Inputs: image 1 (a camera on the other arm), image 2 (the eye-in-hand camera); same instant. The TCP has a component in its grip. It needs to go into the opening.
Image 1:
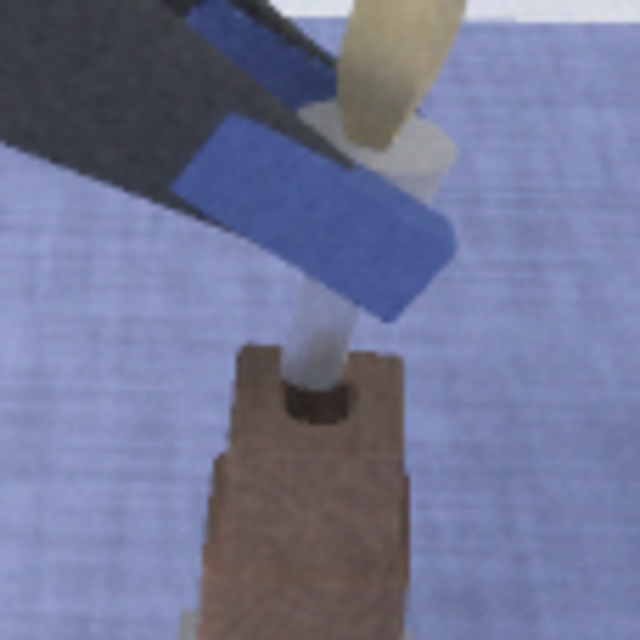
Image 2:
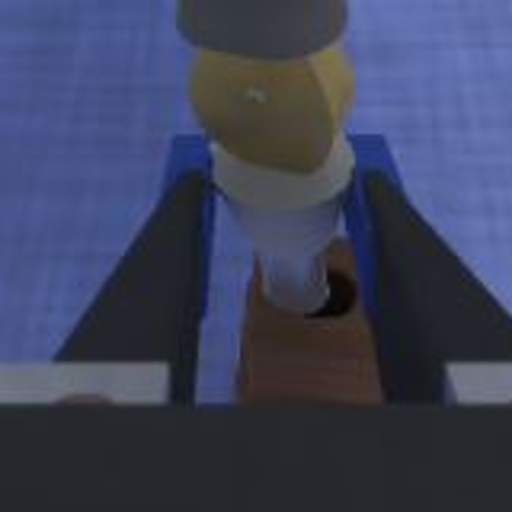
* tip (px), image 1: x=310, y=371
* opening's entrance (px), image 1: x=318, y=396
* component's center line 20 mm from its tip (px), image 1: x=356, y=203
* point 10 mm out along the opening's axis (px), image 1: x=325, y=315
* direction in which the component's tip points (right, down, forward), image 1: [-0.16, 0.85, 0.50]
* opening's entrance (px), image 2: x=321, y=291
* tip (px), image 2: x=296, y=292
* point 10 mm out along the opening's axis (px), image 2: x=322, y=256
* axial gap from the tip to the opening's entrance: 0.8 mm
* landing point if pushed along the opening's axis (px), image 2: x=296, y=295
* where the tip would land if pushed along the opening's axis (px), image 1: x=310, y=378
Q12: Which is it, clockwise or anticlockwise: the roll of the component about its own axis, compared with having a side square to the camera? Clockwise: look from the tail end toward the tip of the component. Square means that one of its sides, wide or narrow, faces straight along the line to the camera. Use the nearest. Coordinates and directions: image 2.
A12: clockwise
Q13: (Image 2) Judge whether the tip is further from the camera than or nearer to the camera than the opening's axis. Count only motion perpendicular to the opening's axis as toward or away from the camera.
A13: nearer
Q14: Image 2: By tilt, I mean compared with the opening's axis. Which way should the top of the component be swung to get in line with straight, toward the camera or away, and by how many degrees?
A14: Toward the camera, 10°
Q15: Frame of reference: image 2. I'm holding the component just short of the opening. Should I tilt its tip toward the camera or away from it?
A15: Away from the camera.
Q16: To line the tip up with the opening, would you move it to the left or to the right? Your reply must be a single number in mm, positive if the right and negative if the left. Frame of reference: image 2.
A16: +3.7
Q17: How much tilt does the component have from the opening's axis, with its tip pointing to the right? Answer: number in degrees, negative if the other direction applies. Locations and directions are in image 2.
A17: +4
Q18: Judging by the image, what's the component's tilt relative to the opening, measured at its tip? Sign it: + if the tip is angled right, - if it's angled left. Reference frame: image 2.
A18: 4°
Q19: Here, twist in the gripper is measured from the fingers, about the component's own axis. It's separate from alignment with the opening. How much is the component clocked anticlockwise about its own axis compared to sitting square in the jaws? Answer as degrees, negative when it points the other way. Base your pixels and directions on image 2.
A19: -21
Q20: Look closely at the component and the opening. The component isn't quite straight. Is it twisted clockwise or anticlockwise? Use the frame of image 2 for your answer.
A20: clockwise
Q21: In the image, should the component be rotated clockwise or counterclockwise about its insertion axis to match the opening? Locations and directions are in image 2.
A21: counterclockwise
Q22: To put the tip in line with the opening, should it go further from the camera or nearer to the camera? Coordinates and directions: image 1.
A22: nearer
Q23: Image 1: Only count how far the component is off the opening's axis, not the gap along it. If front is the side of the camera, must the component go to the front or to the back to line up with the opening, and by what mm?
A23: To the front, 3.7 mm.
